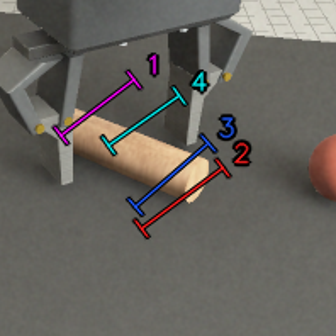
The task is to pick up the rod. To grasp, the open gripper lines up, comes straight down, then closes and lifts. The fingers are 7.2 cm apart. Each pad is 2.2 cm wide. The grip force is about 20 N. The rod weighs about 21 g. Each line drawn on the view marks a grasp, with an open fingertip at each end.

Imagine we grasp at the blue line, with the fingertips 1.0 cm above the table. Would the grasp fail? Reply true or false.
false
